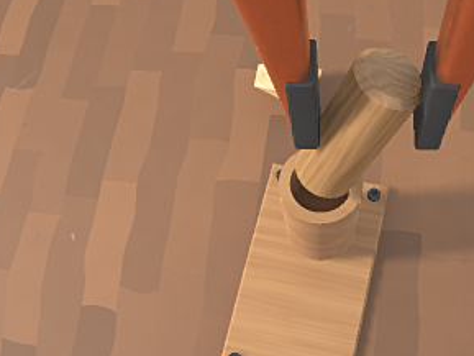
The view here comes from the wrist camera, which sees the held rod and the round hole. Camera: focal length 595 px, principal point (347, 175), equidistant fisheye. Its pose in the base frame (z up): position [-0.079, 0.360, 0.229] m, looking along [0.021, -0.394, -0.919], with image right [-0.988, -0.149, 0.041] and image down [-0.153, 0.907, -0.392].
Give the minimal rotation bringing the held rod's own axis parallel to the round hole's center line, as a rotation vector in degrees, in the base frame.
[-10, 18, 0]

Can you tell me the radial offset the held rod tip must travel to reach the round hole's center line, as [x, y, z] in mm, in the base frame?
[0.6, 0.8, 0.0]

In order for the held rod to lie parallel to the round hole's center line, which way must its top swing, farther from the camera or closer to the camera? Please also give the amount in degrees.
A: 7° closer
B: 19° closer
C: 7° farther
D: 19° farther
A

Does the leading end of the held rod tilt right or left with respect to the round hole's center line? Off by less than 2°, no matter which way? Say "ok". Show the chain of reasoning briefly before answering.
Leading end at (323, 172)
50 mm back along its center line: (389, 78)
If it were straight, that would be at (323, 90)
The difference has a component of 66.9 px right
At about 4.07 px/mm, that's 66.9 / 4.07 = 16.4 mm
Its top leans asin(16.4 / 50) = 19° that way, so its leading end points left
=> left
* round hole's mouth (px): (320, 183)
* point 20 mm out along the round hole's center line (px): (320, 157)
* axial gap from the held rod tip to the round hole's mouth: 7.1 mm
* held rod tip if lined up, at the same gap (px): (320, 174)
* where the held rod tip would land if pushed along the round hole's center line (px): (323, 181)
